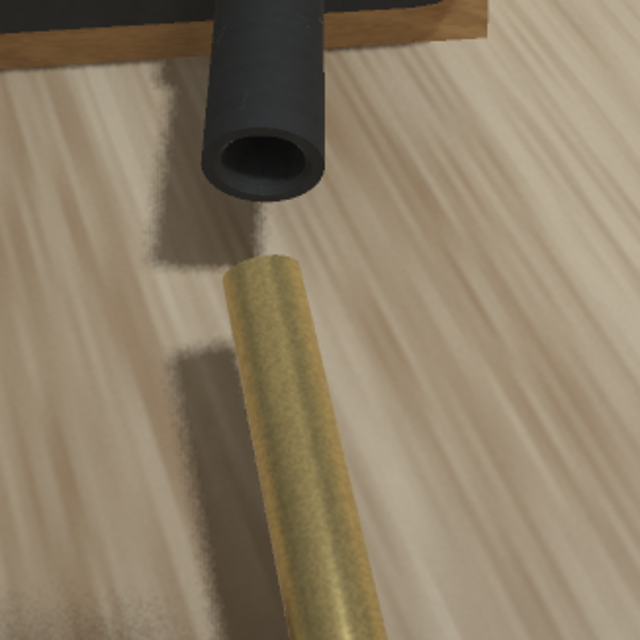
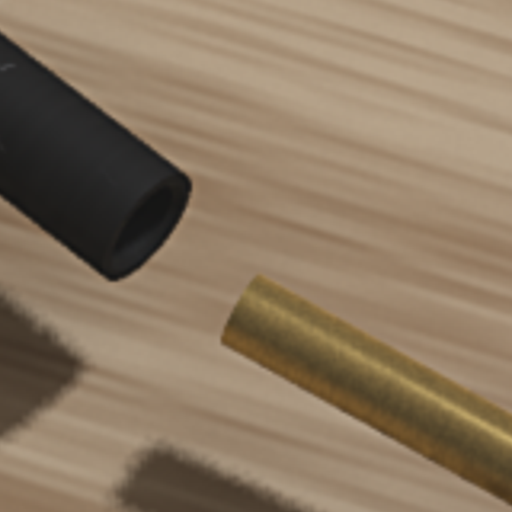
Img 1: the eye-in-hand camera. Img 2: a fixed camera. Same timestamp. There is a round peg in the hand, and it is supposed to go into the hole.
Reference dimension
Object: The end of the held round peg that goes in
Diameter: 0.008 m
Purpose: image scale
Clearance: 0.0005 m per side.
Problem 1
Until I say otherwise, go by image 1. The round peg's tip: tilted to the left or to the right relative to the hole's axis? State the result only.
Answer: Left

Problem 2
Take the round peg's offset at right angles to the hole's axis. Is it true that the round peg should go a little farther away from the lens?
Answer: No

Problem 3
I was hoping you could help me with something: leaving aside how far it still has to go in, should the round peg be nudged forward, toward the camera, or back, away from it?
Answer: forward

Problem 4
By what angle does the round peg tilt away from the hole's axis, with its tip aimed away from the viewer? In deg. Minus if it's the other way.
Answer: -3.6

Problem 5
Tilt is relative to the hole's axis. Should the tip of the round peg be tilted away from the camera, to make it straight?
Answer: Yes
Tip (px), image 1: (261, 274)
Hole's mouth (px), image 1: (263, 166)
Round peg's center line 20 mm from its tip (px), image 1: (302, 465)
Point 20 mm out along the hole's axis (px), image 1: (256, 331)
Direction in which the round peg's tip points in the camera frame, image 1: [-0.26, -0.83, 0.50]
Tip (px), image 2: (240, 308)
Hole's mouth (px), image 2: (147, 227)
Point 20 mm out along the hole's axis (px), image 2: (297, 343)
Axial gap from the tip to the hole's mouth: 13 mm
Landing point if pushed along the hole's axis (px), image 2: (147, 236)
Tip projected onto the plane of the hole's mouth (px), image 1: (265, 176)

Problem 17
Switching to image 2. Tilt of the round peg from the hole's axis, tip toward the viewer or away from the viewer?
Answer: Toward

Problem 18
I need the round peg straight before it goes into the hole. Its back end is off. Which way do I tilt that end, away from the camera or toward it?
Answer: Toward the camera.
